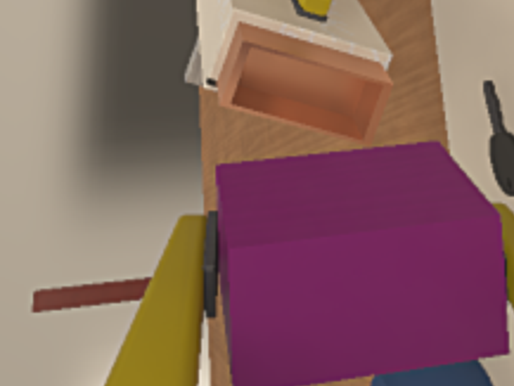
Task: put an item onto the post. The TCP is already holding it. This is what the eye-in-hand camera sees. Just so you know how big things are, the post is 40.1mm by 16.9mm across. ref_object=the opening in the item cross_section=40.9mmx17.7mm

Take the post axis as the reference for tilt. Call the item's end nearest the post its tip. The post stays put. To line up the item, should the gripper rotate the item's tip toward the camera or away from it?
Rotate the tip 8° toward the camera.
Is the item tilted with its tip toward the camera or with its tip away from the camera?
It's tilted 8° with its tip away from the camera.
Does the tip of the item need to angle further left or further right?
Further right
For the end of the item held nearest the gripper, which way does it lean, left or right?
right
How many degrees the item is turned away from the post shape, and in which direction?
21° counterclockwise
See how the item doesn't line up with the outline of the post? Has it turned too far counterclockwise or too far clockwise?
counterclockwise
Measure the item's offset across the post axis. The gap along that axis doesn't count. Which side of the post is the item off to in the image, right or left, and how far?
Left, 3.0 mm
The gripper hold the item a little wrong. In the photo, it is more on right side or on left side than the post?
Left side
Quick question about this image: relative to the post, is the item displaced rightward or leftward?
It's displaced leftward.
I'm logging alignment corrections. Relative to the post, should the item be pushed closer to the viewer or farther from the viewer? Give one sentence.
It should be pushed closer to the viewer.
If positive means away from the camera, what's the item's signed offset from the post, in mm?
+1.1 mm
